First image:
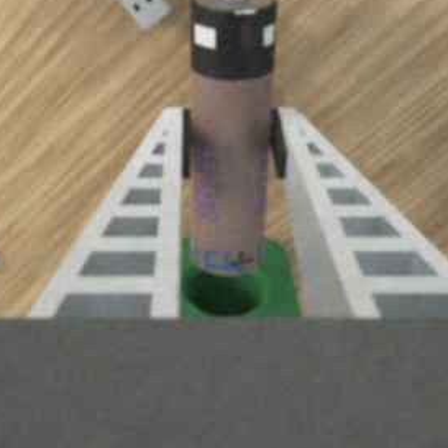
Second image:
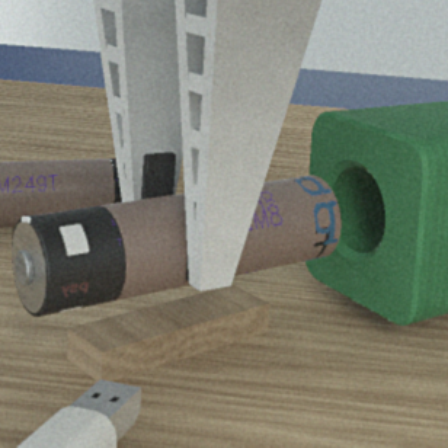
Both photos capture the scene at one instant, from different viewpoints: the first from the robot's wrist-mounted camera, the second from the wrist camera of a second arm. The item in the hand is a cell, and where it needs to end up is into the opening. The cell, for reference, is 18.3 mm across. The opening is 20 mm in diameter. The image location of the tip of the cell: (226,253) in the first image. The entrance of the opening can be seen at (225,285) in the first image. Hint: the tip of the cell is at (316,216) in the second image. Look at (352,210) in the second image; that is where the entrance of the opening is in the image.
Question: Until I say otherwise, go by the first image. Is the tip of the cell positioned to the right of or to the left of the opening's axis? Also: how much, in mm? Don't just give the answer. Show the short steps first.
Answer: Tip at (226,253), opening at (225,285)
Gap along the axis ≈ 9.9 mm
Pushed straight in, it lands at (226,285)
Its miss has a component of 0.9 px right
Scale that way ≈ 3.91 px/mm
Offset = 0.9 / 3.91 = 0.2 mm
Final answer: 0.2 mm right
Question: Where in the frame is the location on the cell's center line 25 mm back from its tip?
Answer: (229,166)
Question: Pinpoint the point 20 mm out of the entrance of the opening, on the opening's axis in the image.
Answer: (227,219)
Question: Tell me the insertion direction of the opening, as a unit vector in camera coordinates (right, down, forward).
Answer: [0.00, 0.90, 0.43]
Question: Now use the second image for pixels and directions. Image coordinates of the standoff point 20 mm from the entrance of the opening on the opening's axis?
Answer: (279,223)
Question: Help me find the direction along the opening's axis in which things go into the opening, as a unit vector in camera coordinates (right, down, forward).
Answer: [0.78, -0.06, 0.62]
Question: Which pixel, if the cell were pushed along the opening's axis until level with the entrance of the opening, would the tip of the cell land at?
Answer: (351,210)
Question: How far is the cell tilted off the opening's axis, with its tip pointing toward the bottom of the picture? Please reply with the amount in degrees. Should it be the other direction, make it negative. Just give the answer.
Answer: 0
